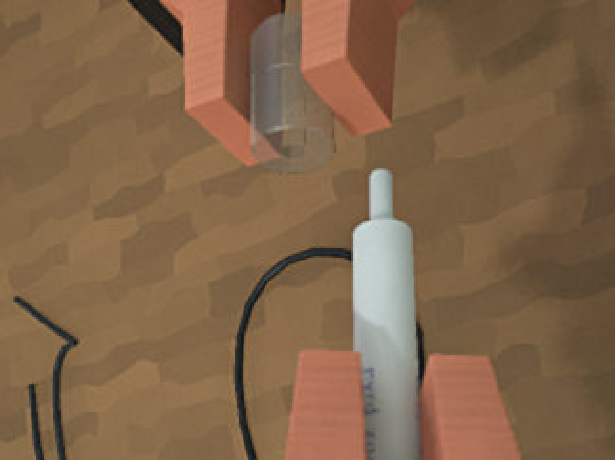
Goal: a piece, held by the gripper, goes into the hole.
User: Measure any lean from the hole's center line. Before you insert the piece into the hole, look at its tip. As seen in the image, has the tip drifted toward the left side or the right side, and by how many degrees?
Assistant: The right side, 2 degrees
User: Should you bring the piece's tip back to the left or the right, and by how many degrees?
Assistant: The left, 2°
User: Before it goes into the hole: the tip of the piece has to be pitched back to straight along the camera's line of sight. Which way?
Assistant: Toward the lens
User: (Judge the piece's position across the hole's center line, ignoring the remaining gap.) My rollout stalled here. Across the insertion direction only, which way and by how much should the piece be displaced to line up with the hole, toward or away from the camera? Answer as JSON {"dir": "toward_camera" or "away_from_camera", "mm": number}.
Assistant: {"dir": "away_from_camera", "mm": 10.0}
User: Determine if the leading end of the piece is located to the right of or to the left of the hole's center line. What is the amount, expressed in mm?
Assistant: right, 14.8 mm
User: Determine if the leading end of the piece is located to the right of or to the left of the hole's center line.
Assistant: right
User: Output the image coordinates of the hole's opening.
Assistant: (293, 151)
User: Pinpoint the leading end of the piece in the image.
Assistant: (380, 175)
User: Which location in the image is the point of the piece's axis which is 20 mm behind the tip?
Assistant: (383, 280)
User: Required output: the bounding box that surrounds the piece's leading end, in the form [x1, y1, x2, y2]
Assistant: [370, 168, 390, 181]
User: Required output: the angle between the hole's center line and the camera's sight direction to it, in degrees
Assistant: 57°
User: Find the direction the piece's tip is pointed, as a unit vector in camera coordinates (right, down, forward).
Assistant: [0.02, -0.91, 0.40]
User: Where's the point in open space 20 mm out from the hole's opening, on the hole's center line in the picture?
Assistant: (296, 252)
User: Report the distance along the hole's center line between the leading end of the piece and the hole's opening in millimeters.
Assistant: 11.8 mm
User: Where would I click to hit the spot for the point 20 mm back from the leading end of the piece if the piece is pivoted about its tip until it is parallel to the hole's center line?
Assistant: (387, 288)
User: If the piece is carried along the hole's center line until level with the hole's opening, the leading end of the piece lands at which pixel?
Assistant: (377, 113)
